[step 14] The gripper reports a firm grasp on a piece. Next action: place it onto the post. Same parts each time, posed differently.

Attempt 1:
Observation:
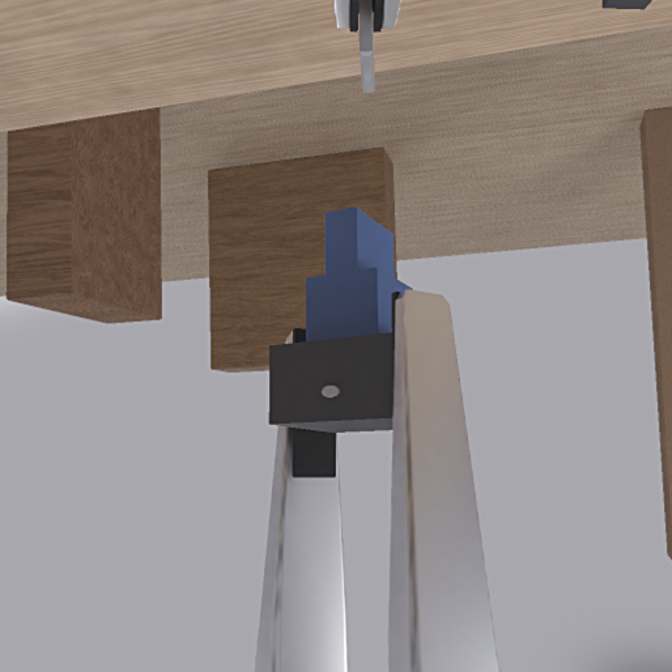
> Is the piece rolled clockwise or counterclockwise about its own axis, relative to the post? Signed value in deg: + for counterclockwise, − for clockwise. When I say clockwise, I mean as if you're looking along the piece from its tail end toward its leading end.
23
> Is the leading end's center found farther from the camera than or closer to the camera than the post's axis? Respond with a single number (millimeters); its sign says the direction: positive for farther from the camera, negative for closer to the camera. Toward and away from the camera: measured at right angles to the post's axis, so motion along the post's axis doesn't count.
19
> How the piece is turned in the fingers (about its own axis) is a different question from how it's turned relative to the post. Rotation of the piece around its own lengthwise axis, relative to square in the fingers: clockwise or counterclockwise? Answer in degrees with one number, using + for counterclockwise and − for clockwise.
-30
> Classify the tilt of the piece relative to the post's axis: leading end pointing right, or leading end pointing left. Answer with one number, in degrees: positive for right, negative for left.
0
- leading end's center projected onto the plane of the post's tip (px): [358, 126]
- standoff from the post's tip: 20 mm

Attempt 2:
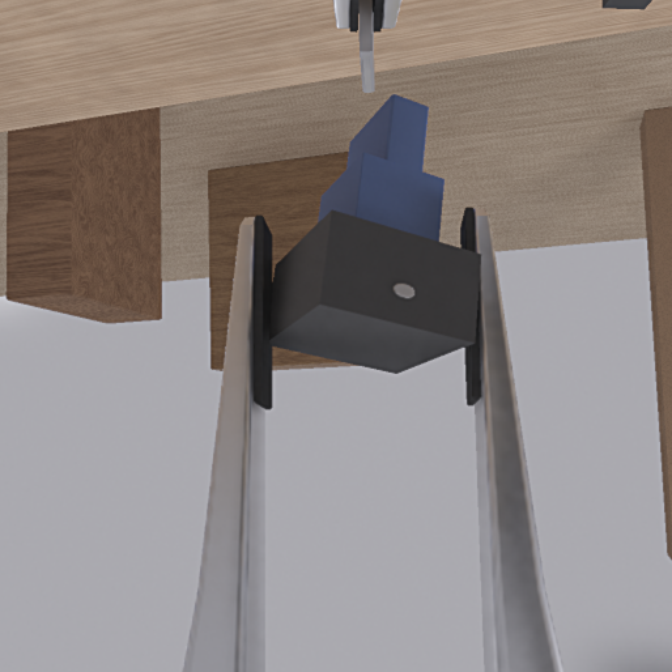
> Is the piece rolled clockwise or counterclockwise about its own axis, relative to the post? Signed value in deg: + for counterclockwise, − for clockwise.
-27
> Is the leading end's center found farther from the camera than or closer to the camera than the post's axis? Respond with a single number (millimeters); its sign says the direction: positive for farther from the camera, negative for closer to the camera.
0
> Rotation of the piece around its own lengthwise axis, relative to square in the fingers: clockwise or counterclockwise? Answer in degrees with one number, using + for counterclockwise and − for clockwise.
-28
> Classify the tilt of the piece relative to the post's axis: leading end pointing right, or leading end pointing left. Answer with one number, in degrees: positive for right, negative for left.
7
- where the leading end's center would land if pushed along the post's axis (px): [386, 73]
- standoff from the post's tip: 10 mm

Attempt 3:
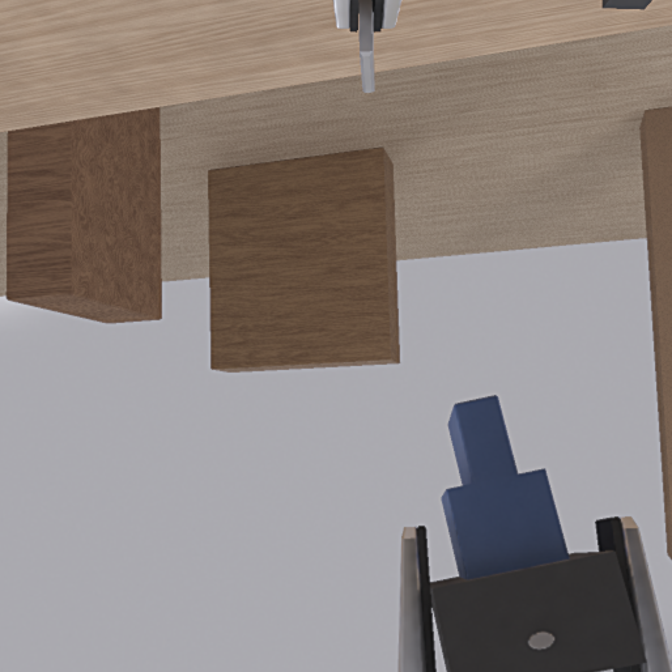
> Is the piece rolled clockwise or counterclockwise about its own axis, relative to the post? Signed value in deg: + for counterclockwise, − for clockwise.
0
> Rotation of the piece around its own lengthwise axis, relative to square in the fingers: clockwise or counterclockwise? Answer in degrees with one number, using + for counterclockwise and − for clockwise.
0
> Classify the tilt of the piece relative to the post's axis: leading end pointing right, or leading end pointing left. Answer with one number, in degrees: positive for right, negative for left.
-11
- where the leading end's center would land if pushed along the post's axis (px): [457, 70]
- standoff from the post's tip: 60 mm

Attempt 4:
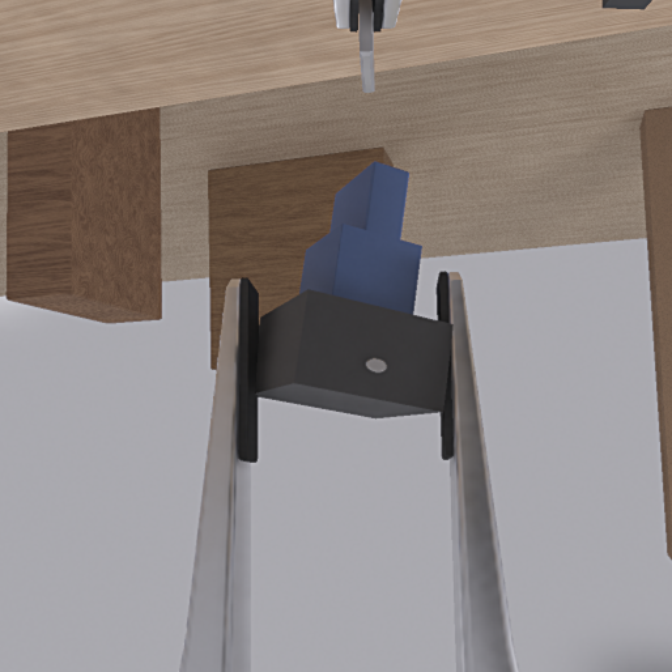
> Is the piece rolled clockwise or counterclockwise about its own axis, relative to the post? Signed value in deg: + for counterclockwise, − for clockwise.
-27
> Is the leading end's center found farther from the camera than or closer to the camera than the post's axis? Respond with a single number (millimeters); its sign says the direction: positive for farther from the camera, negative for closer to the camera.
5
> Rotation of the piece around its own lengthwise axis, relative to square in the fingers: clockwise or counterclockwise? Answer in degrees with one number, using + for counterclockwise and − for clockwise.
-27
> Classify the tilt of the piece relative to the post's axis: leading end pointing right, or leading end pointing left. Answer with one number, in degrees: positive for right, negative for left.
9
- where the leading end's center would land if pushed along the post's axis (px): [369, 88]
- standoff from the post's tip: 18 mm

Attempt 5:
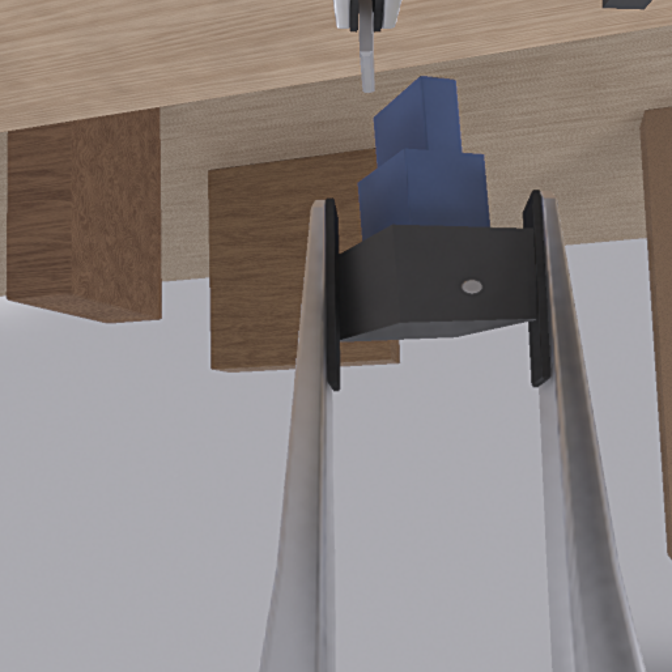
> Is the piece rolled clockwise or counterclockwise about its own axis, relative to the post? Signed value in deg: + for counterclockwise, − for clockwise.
-27
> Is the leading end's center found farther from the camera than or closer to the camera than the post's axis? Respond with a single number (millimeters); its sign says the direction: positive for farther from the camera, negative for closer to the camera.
-3
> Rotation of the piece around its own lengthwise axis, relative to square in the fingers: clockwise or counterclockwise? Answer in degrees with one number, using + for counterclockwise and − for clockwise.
-27
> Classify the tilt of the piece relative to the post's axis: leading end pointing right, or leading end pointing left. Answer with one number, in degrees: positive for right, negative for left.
-3
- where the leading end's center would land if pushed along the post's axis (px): [411, 64]
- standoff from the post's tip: 6 mm

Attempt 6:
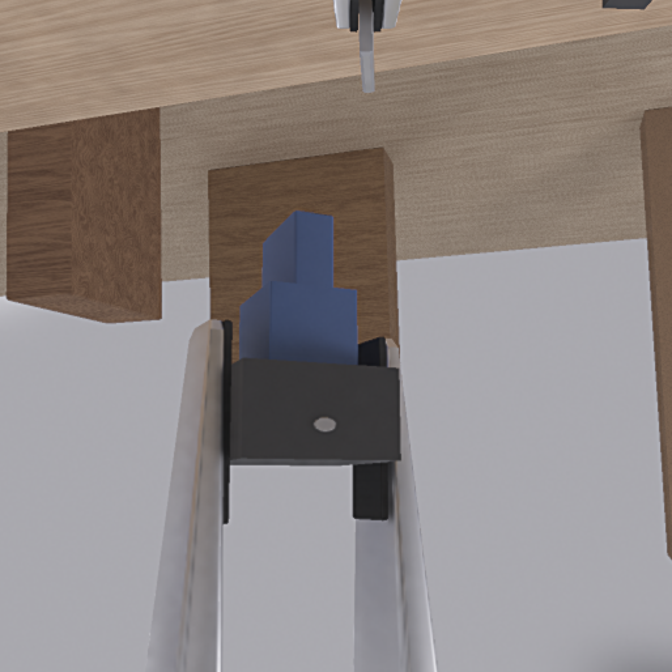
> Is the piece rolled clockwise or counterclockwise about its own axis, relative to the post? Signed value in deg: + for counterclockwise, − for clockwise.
-27
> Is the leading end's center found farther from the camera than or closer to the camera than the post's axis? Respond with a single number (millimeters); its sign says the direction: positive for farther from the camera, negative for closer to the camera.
1
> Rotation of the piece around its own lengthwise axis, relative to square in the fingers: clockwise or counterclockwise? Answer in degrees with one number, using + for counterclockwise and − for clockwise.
6
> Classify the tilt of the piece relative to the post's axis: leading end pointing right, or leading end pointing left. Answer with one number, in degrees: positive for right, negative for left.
0
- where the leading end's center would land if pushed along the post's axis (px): [296, 80]
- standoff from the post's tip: 28 mm

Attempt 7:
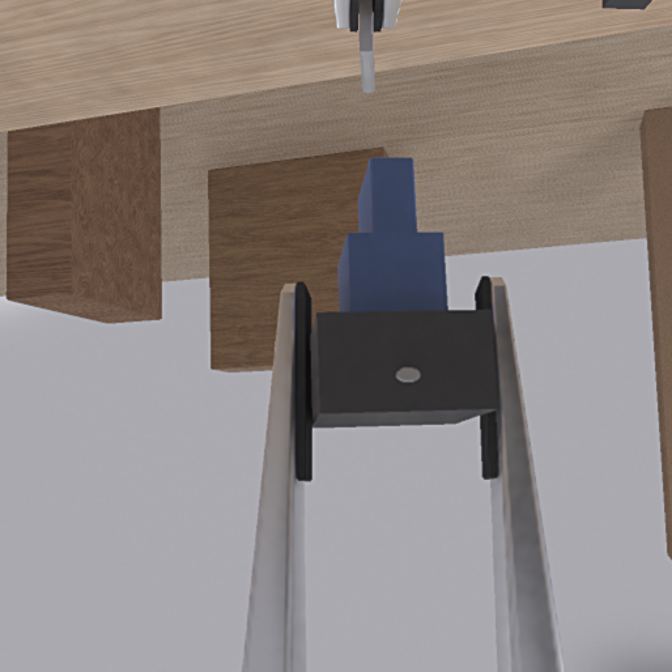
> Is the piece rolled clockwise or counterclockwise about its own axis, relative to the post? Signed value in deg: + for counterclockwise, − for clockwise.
-9
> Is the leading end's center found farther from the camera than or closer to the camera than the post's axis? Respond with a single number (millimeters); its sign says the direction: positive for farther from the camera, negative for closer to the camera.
-5
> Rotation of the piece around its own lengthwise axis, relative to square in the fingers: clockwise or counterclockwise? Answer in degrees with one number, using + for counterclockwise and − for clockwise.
-9
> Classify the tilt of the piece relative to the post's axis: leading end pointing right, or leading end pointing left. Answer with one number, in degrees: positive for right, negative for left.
-1
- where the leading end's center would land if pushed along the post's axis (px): [381, 60]
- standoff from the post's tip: 22 mm

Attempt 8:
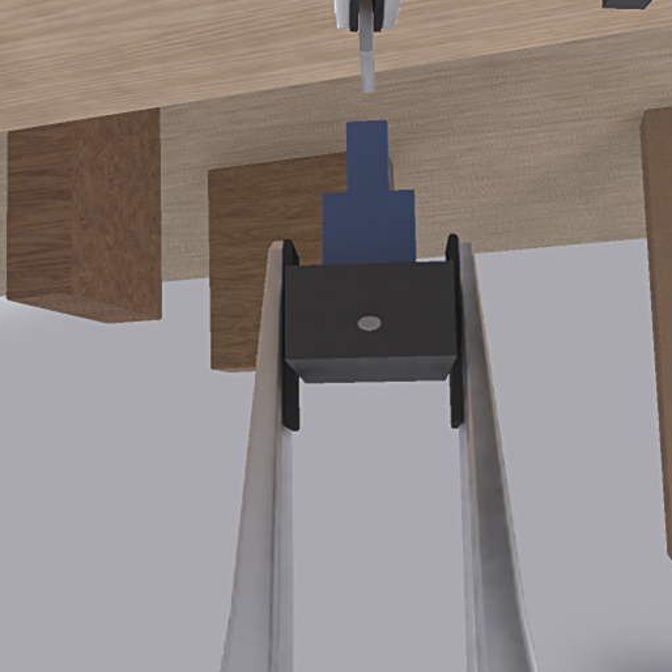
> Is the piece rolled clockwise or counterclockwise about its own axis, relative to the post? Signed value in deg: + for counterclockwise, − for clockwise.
0
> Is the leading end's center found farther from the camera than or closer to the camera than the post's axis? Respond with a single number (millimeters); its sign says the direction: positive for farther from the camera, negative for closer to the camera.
0
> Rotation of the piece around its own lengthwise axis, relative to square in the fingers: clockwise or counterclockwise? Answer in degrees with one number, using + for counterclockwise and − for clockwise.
0
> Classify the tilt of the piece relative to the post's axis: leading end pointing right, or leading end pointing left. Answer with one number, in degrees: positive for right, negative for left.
0
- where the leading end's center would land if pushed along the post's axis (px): [367, 75]
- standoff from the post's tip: 13 mm
